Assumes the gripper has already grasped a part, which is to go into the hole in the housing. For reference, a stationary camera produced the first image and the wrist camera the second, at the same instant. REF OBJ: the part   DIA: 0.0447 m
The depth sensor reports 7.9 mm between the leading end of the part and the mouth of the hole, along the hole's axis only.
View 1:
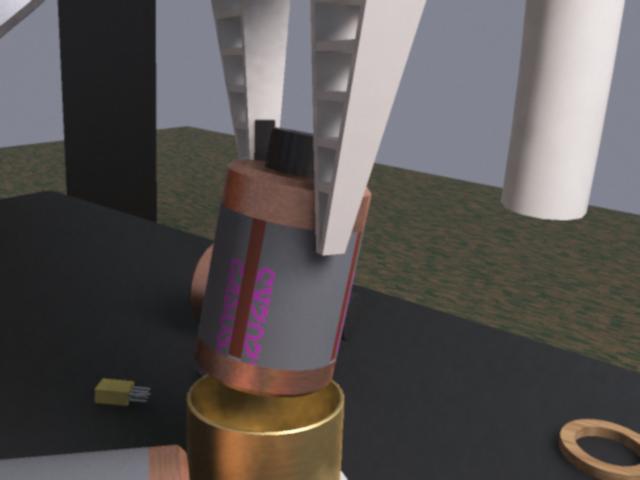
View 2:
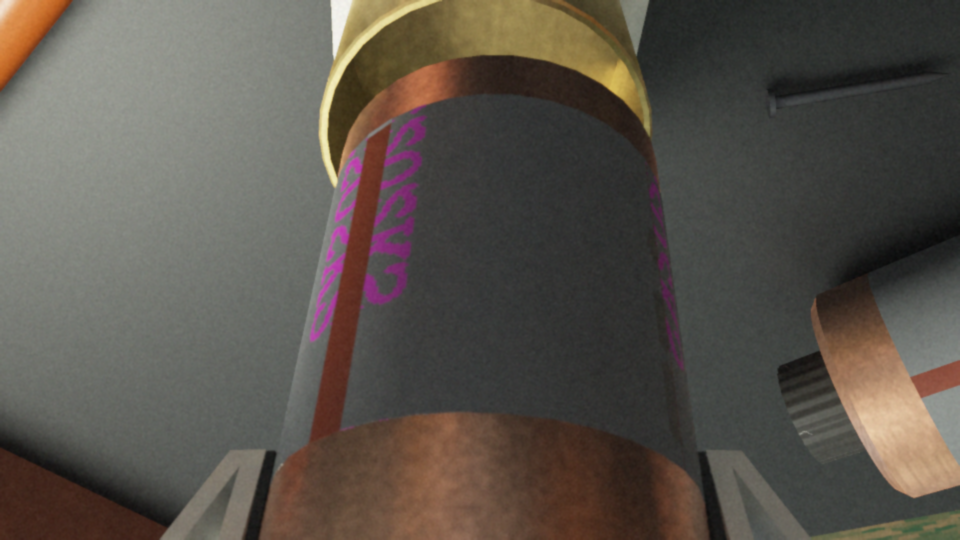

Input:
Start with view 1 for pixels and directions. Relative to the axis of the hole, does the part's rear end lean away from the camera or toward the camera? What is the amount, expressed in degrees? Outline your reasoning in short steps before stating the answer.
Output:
If it were straight, the part would be seen about 66° from end-on
It's seen about 68° from end-on
Its rear end leans 68 - 66 = 2° away from the camera, so its leading end points toward the camera
So: Away, 2 degrees
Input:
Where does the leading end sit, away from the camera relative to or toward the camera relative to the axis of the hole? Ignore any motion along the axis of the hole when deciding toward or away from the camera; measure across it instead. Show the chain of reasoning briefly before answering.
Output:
View 1: leading end at [262, 368], hole at [266, 393]
View 2: leading end at [498, 175], hole at [485, 148]
Let g be the gap along the axis, d the offset away from view 1's camera, and s the offset to the right in view 1
s ≈ -1.2 mm
In view 1 it looks 7.8 mm out along the axis: 0.9 g + 0.44 d = 7.8
In view 2 it looks 1.9 mm across the axis (right is positive): 0.92 d - 0.39 s = 1.9
Solving: g = 7.9 mm, d = 1.6 mm
So: Away
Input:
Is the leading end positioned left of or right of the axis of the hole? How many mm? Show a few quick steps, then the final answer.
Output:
Leading end at [262, 368], hole at [266, 393]
Gap along the axis ≈ 7.9 mm
Pushed straight in, it lands at [262, 391]
Its miss has a component of 3.7 px left
Scale that way ≈ 3.09 px/mm
Offset = 3.7 / 3.09 = 1.2 mm
So: Left, 1.2 mm
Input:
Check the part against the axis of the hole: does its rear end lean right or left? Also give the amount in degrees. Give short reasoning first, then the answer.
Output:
Leading end at [262, 368]
50 mm back along its center line: [292, 219]
If it were straight, that would be at [265, 217]
The difference has a component of 26.3 px right
At about 3.26 px/mm, that's 26.3 / 3.26 = 8.1 mm
Its rear end leans asin(8.1 / 50) = 9° that way, so its leading end points left
So: Right, 9 degrees
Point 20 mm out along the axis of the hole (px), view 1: [267, 335]
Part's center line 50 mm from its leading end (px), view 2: [486, 504]
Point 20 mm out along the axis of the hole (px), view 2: [485, 230]
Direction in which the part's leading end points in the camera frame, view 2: [0.04, -0.77, 0.63]
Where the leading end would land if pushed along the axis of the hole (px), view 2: [497, 145]
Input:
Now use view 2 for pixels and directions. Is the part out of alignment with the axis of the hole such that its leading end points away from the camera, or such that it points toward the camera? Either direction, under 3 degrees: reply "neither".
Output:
Toward
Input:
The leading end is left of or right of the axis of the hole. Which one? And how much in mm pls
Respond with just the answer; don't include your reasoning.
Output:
Right, 1.9 mm
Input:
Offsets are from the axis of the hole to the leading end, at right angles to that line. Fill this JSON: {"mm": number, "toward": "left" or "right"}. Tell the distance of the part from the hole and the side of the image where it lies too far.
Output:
{"mm": 1.9, "toward": "right"}
